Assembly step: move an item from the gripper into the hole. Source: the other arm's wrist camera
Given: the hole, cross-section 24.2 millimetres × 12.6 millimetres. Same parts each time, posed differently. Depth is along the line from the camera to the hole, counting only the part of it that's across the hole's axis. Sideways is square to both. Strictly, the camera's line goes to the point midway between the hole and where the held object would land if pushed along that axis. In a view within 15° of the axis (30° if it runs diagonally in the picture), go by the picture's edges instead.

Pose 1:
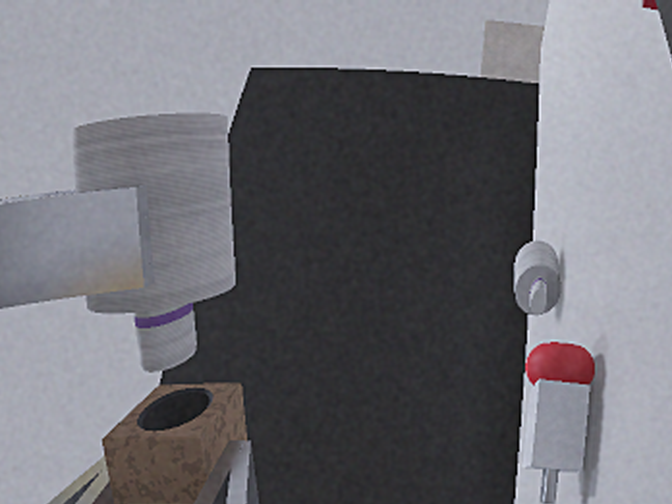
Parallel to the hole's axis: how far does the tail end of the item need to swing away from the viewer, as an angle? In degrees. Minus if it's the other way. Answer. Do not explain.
0

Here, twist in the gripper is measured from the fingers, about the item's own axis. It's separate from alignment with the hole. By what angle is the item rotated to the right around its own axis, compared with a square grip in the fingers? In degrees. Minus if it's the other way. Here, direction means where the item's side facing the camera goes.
0

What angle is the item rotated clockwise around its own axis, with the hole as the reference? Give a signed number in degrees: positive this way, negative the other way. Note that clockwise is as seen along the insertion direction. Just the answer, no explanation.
0

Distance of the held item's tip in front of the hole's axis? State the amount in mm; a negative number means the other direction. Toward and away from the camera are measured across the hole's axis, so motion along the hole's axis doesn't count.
0.0

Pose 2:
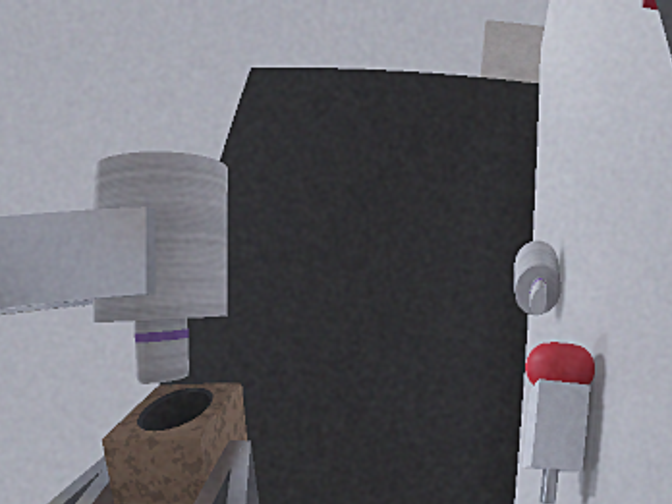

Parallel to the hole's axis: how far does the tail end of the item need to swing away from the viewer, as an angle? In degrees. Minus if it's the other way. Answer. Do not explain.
-10

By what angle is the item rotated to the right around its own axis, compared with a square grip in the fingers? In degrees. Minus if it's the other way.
0

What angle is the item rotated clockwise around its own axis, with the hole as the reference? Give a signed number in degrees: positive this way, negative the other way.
0

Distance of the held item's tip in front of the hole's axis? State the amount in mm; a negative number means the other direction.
-13.1

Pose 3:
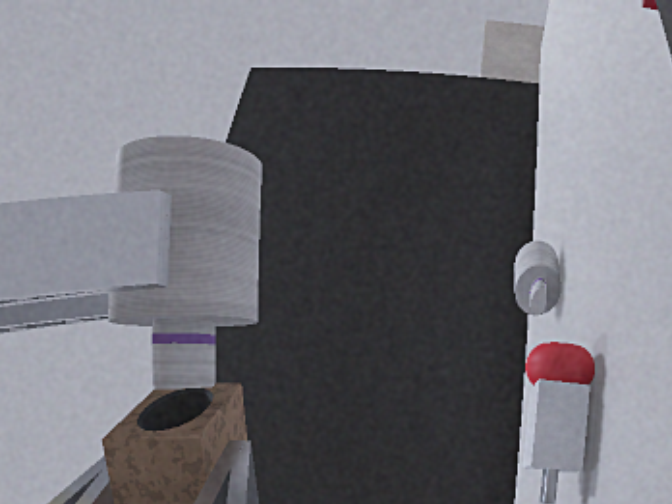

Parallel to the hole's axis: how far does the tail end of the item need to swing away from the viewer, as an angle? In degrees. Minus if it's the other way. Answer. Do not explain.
-15

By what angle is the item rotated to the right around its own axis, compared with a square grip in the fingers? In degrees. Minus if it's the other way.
0

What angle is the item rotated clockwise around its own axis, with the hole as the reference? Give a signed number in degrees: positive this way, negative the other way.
+7

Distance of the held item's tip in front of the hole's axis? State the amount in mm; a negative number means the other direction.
+1.1

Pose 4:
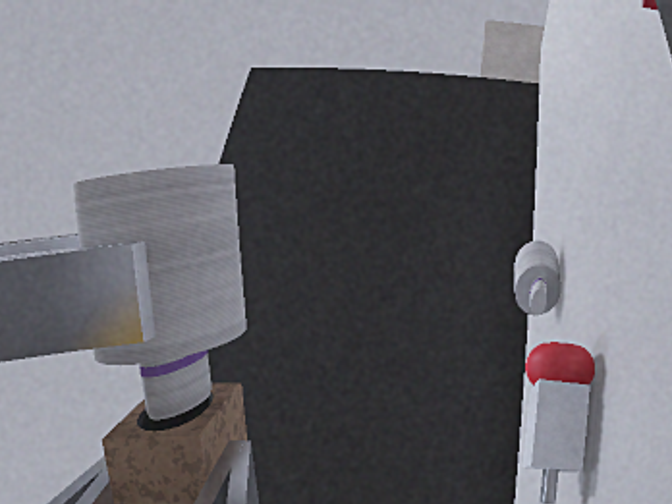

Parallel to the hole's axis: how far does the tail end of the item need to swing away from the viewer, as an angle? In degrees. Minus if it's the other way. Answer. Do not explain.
-2

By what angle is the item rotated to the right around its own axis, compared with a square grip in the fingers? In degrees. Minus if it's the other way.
-7

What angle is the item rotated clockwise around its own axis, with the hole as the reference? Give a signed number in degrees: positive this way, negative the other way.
+11

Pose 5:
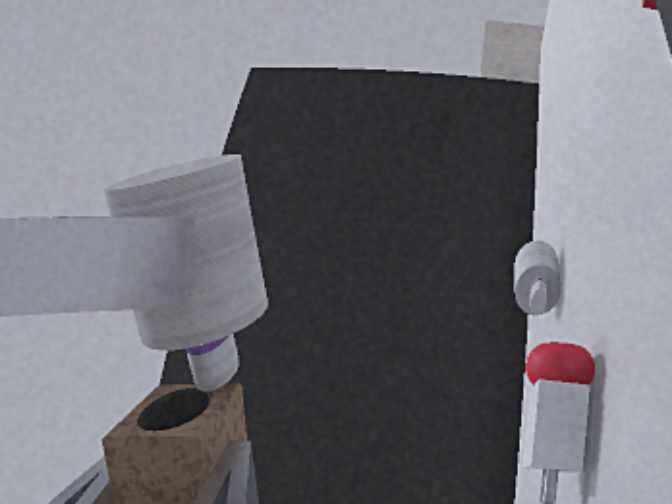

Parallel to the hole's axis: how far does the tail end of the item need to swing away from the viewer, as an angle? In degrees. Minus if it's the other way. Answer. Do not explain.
+4

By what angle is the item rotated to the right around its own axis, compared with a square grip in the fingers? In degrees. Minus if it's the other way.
0

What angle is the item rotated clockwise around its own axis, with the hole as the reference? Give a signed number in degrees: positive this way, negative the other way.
-4

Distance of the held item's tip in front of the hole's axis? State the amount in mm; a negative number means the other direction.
-16.1
